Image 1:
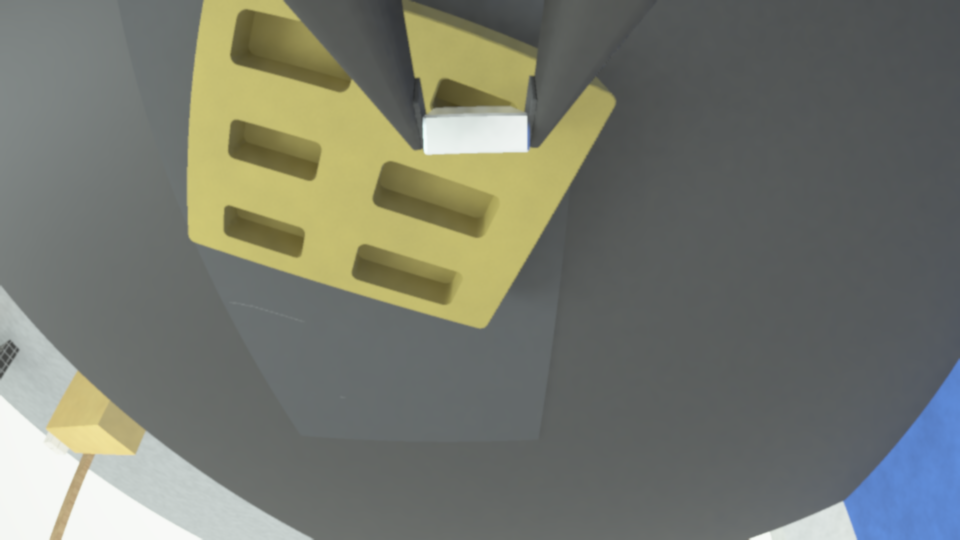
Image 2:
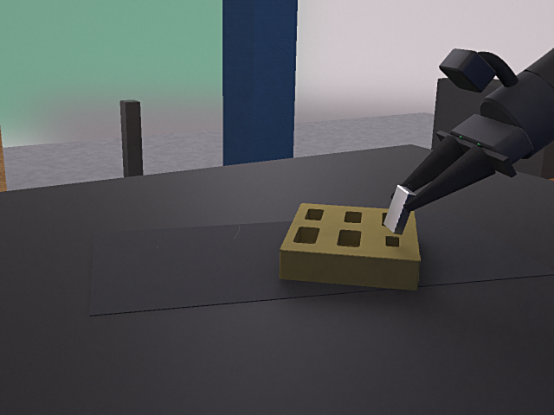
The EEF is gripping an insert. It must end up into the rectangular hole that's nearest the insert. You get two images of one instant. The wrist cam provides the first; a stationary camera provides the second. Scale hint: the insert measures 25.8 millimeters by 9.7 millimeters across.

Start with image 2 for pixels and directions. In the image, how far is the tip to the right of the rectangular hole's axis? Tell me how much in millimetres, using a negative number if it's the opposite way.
-1
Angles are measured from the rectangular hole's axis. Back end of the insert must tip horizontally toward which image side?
Left
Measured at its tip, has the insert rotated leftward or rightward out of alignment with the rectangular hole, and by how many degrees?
Leftward, 15°
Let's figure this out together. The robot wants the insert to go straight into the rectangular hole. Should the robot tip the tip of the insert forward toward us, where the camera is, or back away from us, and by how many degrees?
Back away from us, 5 degrees.
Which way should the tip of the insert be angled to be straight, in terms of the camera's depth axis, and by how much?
Away from the camera, 5°
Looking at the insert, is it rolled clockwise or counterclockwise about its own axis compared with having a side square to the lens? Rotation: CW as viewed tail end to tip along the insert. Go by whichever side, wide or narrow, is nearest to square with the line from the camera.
counterclockwise
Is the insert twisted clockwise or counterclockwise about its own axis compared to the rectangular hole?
counterclockwise
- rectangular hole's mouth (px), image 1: (474, 107)
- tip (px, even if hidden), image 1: (473, 121)
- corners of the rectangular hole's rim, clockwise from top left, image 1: (442, 77), (519, 106), (504, 136), (430, 109)
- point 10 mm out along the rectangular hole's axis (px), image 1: (474, 116)
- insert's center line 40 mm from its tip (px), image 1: (476, 132)
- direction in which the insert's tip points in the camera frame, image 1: [-0.04, -0.40, 0.92]
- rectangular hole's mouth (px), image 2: (392, 241)
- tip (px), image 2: (392, 229)
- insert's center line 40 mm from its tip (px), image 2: (406, 191)
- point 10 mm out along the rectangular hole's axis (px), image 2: (393, 231)
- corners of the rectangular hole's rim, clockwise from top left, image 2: (386, 236), (399, 236), (399, 246), (386, 245)
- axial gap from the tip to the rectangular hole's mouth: 12 mm
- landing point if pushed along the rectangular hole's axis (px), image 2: (391, 241)
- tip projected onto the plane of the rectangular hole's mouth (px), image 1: (473, 110)
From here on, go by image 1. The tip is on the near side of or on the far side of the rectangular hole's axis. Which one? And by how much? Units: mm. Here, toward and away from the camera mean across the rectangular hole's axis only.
far side, 1 mm
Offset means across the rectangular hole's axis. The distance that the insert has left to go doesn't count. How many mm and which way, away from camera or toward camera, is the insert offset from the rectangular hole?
1 mm away from the camera.
